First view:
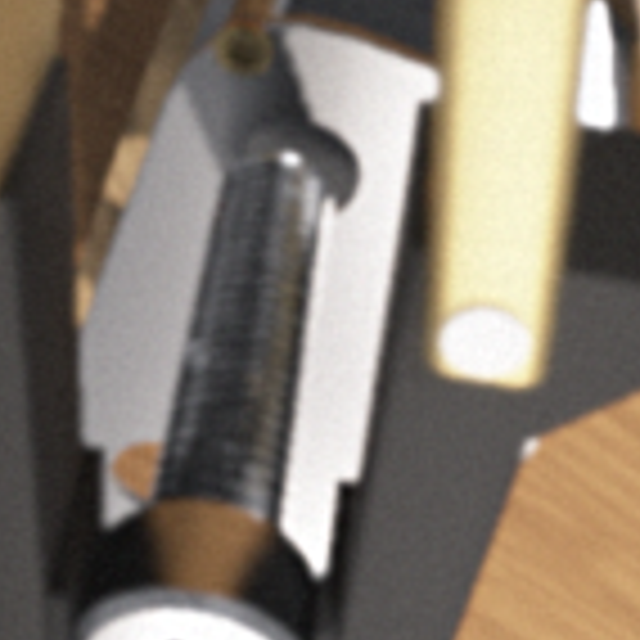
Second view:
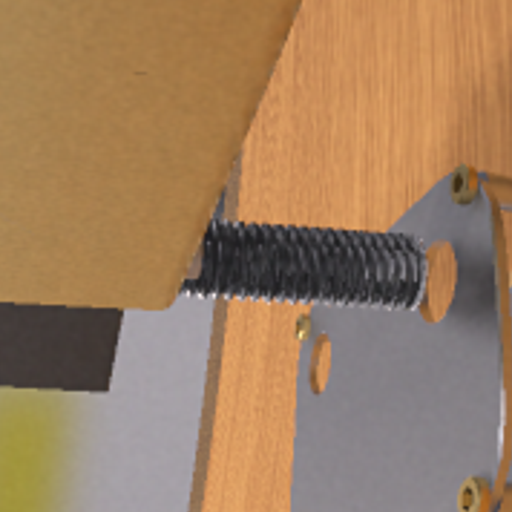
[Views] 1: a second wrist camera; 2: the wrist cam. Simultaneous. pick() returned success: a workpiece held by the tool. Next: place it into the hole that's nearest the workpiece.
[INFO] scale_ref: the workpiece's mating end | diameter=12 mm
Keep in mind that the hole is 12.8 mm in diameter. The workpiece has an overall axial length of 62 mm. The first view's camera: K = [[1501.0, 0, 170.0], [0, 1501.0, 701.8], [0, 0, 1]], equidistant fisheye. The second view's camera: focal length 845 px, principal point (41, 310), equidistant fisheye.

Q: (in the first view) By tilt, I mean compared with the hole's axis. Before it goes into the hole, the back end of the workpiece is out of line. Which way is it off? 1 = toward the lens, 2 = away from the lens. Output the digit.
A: 2
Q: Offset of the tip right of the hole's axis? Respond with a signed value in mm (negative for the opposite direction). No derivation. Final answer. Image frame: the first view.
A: -1.9
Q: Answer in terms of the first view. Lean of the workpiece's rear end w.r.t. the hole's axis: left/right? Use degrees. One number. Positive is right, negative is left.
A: 3
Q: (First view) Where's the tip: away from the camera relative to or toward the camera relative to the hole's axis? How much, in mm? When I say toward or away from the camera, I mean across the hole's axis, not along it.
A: Away, 1.9 mm
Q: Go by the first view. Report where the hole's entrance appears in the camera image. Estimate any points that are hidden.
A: (301, 171)
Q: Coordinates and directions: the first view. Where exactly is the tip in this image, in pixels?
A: (275, 194)
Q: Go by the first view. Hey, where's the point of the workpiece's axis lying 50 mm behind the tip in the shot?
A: (208, 562)
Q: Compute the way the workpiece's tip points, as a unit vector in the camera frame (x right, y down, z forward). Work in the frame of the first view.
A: [0.16, -0.82, 0.55]
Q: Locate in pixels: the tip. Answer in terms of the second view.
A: (412, 273)
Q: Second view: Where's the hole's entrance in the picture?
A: (435, 281)
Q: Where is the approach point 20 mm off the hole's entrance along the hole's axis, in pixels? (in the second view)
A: (313, 262)
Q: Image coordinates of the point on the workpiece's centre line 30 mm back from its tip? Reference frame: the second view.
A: (222, 259)
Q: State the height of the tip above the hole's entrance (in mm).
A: 2.8 mm
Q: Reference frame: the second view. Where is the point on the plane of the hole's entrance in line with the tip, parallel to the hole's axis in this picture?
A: (429, 275)
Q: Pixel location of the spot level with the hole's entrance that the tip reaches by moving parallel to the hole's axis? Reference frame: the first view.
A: (279, 180)
